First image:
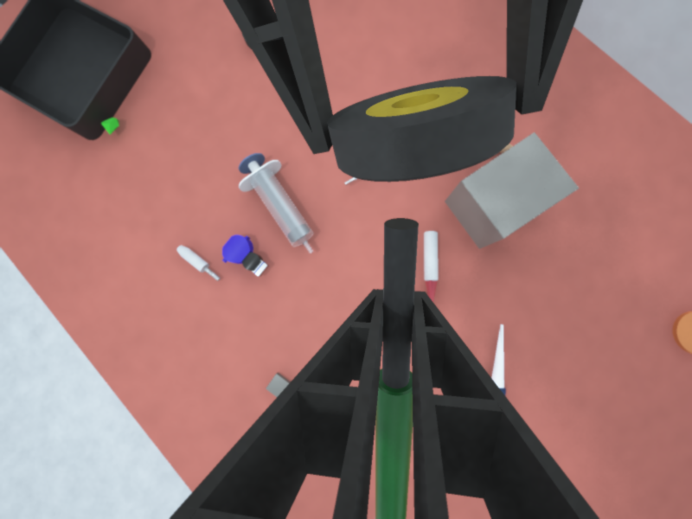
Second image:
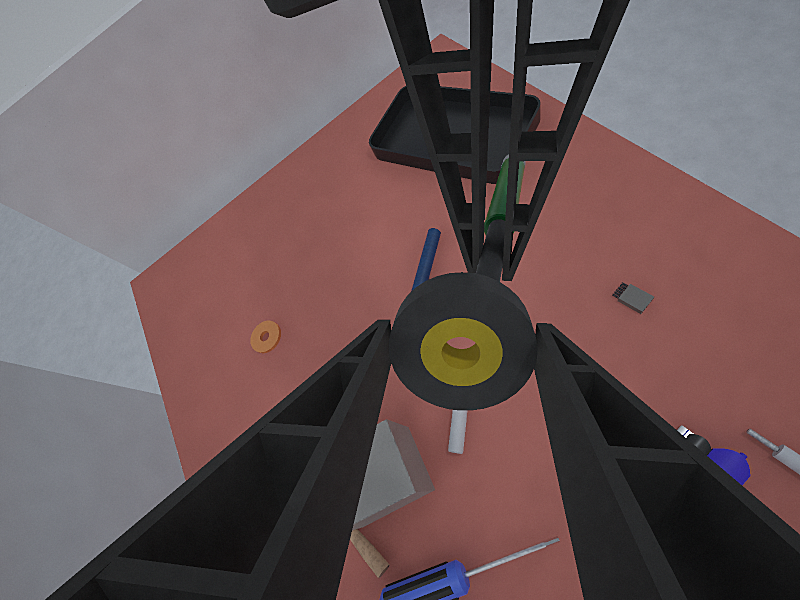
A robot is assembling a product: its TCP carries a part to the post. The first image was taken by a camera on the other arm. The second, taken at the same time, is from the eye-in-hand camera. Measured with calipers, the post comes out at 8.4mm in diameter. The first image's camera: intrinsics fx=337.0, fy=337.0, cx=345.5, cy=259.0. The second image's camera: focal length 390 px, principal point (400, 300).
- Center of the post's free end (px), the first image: (401, 223)
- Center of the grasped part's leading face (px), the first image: (419, 147)
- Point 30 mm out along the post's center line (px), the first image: (406, 87)
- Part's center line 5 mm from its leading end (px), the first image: (417, 124)
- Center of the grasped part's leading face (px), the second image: (461, 334)
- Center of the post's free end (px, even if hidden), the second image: (482, 300)
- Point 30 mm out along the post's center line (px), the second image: (466, 368)
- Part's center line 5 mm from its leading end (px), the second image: (460, 343)
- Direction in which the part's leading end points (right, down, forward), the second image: [0.15, -0.44, 0.89]
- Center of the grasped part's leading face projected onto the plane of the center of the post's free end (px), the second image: (471, 296)
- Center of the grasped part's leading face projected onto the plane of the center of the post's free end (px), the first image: (415, 224)
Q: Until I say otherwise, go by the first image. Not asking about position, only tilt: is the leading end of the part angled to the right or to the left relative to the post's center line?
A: Right
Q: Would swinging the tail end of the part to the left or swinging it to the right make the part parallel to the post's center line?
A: Right
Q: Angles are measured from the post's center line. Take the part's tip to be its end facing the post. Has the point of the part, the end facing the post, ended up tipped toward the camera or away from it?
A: Away from it
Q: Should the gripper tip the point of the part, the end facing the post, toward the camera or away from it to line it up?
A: Toward the camera
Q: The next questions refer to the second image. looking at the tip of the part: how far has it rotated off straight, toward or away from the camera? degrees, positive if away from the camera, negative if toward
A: +11°
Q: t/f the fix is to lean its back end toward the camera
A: false
